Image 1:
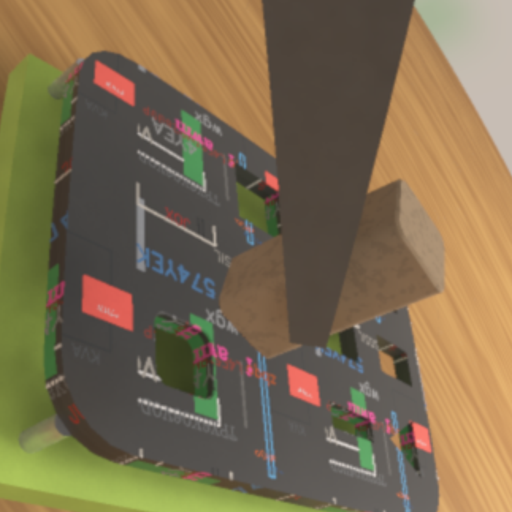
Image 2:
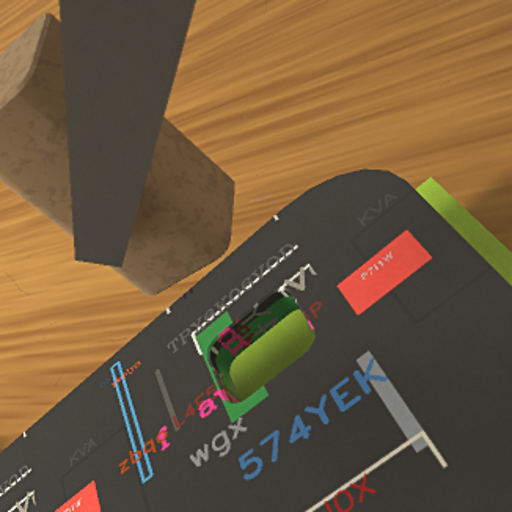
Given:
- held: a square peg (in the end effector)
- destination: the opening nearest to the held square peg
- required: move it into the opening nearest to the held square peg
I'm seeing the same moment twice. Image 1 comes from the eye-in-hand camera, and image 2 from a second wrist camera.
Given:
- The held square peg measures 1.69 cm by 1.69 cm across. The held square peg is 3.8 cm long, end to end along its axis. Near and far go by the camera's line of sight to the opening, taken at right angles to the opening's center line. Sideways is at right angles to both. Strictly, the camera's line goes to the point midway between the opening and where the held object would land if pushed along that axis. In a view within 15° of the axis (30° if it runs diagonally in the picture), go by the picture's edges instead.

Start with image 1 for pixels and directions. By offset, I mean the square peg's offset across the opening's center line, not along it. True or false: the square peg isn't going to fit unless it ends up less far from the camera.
False
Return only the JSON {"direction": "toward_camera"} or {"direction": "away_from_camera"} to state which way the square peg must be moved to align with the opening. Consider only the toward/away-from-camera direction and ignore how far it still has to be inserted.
{"direction": "away_from_camera"}
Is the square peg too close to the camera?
Yes.
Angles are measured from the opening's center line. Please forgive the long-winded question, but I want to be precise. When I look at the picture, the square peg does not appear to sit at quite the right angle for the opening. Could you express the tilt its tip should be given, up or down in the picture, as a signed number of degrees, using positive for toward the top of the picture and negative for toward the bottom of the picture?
-2°
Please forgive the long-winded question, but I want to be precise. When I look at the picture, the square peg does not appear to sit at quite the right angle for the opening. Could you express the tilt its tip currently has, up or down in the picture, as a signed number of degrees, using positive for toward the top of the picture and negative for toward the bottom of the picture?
+2°
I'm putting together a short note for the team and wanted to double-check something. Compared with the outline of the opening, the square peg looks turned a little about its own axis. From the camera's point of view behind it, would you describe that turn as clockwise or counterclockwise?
Clockwise
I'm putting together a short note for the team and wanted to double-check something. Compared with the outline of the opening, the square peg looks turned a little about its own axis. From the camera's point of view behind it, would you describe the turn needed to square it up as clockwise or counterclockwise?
Counterclockwise
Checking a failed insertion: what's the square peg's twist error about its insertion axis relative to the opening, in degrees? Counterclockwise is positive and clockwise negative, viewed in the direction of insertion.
-23°
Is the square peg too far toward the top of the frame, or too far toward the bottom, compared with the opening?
Too far toward the top
